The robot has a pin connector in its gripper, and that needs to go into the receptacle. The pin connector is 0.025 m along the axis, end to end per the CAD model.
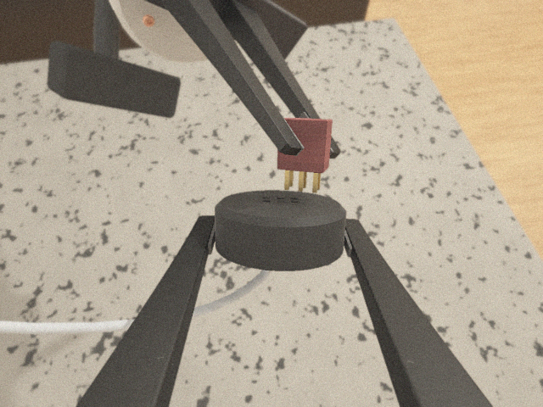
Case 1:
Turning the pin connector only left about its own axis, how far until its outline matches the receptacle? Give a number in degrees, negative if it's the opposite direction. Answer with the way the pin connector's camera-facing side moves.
-19.2

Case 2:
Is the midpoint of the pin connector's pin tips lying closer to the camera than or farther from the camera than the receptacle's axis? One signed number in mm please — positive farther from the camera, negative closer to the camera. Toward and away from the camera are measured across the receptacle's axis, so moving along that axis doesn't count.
-0.5

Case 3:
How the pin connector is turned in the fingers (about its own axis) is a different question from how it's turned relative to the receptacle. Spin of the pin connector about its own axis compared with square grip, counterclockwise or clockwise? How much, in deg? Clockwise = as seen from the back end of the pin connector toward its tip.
23.2 degrees counterclockwise
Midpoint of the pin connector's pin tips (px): (302, 189)
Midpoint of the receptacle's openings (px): (280, 199)
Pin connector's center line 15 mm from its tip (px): (304, 147)
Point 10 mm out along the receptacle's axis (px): (281, 172)
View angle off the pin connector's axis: 75.9 degrees
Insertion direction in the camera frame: [-0.03, 0.97, 0.24]
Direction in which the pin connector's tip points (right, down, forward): [-0.03, 0.96, 0.29]
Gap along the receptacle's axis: 4.3 mm
